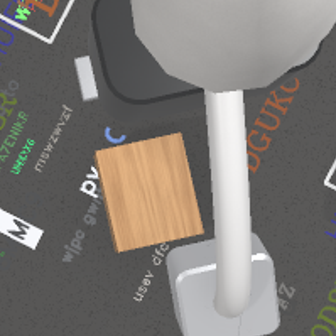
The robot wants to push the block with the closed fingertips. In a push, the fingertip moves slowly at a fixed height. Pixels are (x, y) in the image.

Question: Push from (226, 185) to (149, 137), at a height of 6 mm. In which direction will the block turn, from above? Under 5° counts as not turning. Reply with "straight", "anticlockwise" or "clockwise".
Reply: anticlockwise
